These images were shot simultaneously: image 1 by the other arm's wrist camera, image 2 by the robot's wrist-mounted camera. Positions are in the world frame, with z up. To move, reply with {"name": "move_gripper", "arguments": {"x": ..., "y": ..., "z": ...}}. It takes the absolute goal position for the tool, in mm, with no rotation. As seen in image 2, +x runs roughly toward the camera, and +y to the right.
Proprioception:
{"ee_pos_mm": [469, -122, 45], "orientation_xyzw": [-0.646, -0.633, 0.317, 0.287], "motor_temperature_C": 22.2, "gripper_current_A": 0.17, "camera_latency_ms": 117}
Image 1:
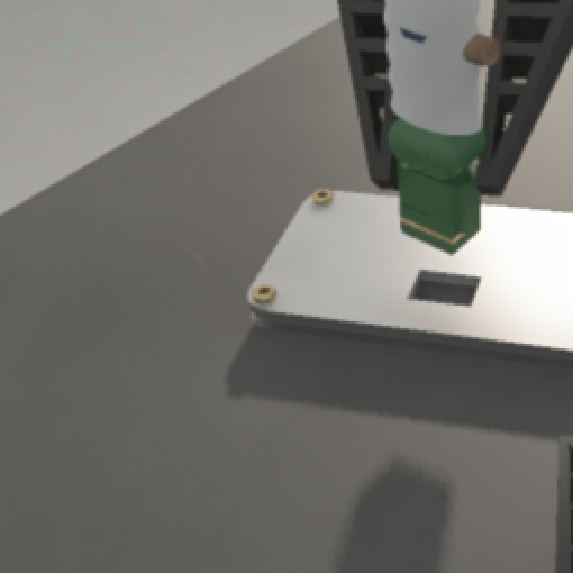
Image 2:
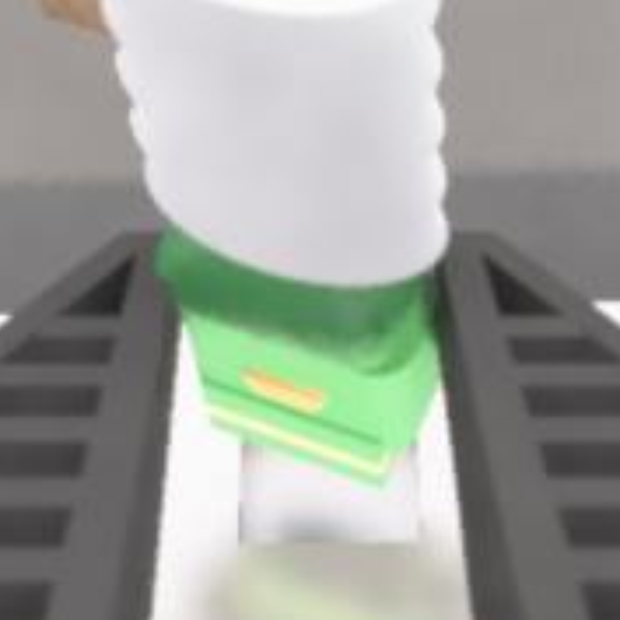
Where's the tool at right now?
[469, -122, 45]

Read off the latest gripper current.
0.17 A

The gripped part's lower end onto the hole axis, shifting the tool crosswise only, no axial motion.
{"name": "move_gripper", "arguments": {"x": 469, "y": -122, "z": 45}}
